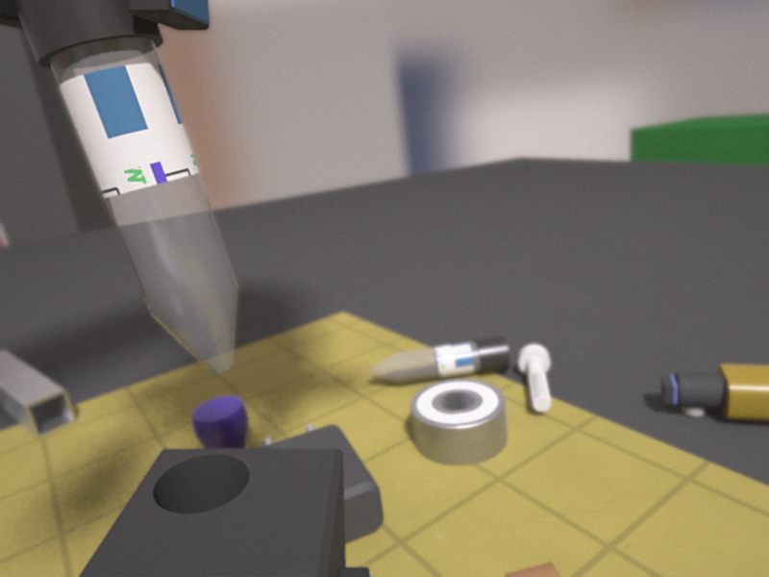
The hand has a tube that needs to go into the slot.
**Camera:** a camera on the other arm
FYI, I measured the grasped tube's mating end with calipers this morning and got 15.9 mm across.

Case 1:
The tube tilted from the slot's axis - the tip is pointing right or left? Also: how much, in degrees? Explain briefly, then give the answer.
Tip at [221, 368]
50 mm back along its center line: [120, 98]
If it were straight, that would be at [193, 88]
The difference has a component of 75.3 px left
At about 6.6 px/mm, that's 75.3 / 6.6 = 11.4 mm
Its rear end leans asin(11.4 / 50) = 13° that way, so its tip points right
So: 13 degrees right
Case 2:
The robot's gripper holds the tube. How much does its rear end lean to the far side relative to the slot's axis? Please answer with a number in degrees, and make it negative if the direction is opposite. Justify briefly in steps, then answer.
If it were straight, the tube would be seen about 65° from end-on
It's seen about 71° from end-on
Its rear end leans 71 - 65 = 6° to the far side, so its tip points to the near side
So: +6
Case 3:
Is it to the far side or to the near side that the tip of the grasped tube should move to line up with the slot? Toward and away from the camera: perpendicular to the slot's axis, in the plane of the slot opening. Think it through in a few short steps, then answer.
Tip at [221, 368], slot at [202, 481]
Gap along the axis ≈ 23.3 mm
Pushed straight in, it lands at [232, 473]
Its miss has a component of 2.5 px to the far side
Scale that way ≈ 3.0 px/mm
Offset = 2.5 / 3.0 = 0.8 mm
So: near side
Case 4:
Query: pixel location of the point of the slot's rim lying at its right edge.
[249, 472]
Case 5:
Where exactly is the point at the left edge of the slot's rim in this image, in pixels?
[152, 492]
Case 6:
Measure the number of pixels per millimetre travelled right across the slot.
5.4
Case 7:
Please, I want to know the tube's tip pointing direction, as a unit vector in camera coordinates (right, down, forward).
[0.25, 0.93, 0.28]
